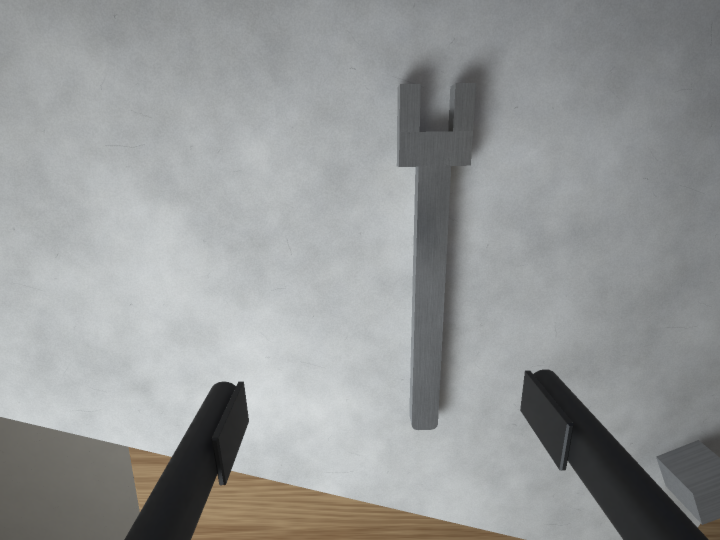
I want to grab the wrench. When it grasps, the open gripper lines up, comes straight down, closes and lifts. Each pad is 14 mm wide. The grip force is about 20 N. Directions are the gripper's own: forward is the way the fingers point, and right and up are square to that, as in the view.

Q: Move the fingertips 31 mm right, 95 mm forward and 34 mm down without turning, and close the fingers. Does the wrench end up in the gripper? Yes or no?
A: No
